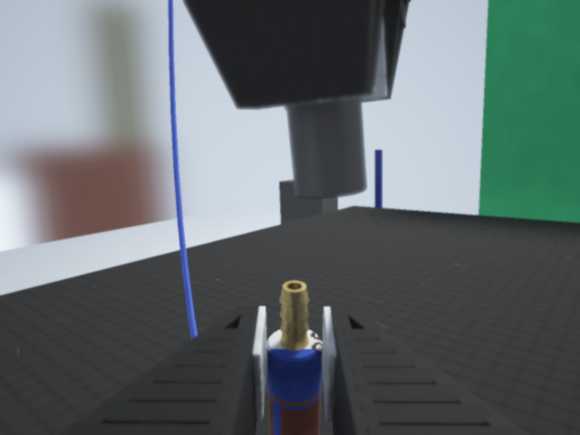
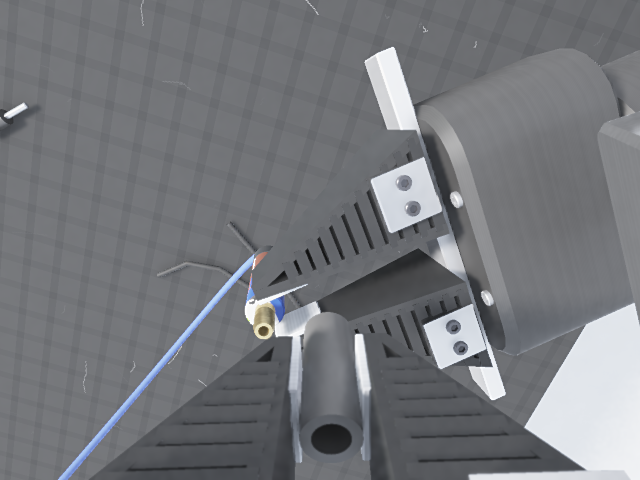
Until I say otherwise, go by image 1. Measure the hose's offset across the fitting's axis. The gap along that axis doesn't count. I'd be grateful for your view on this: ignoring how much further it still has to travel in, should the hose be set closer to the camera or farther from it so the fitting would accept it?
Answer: farther
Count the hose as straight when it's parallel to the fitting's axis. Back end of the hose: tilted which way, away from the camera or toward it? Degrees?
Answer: Away from the camera, 7°
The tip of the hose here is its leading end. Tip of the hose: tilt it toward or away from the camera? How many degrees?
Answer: Away, 7°
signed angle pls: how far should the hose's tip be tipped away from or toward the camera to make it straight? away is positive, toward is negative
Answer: +7°
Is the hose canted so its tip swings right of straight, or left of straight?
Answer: Right
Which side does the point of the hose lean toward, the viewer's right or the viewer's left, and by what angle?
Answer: The viewer's right, 6°
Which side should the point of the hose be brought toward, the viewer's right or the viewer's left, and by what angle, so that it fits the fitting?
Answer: The viewer's left, 6°
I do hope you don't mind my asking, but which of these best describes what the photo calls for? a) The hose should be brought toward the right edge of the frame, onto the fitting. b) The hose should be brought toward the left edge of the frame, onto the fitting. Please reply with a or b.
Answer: b
